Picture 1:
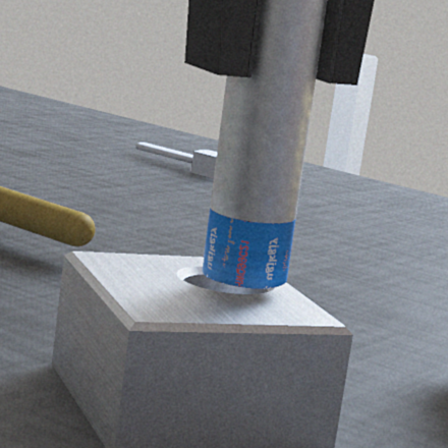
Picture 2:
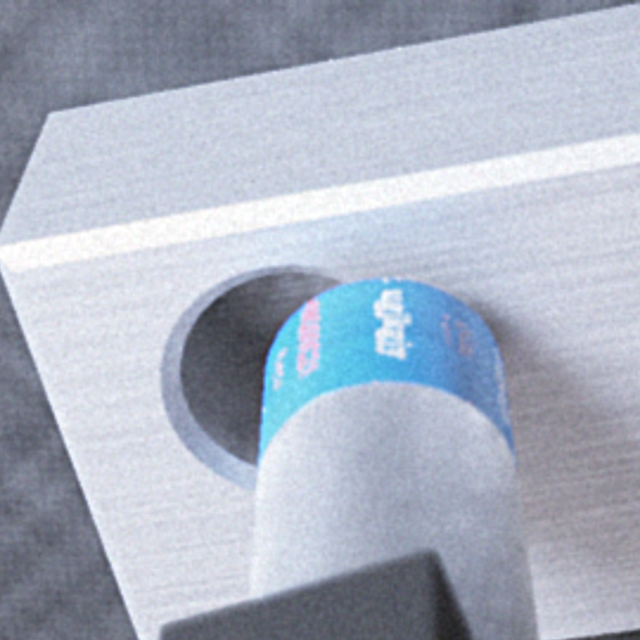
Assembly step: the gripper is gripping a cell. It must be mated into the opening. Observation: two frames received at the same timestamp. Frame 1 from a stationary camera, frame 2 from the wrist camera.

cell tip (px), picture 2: [385, 381]
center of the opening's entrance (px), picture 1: [226, 279]
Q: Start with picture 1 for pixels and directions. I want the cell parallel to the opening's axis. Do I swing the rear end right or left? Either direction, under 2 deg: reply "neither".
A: neither
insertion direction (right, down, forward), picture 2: [0.01, -0.62, 0.79]
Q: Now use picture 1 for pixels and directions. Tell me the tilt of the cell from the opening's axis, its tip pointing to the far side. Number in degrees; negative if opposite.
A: +1.7
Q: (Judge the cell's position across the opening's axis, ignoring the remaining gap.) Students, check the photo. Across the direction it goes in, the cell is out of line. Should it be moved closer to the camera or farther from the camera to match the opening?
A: Farther
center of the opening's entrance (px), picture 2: [297, 388]
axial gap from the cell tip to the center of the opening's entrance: 3.2 mm
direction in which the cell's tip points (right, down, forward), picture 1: [-0.15, 0.96, 0.23]
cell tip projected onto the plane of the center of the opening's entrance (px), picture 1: [242, 289]
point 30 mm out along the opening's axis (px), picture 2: [276, 595]
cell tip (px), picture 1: [244, 276]
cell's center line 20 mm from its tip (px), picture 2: [389, 518]
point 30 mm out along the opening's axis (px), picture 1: [243, 163]
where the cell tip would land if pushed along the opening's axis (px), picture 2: [385, 362]
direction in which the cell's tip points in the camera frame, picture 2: [-0.02, -0.63, 0.78]
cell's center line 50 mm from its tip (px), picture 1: [271, 75]
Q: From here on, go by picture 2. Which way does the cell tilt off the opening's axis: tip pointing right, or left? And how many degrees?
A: left, 1.6 deg
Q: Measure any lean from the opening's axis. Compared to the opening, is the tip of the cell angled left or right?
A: Left.
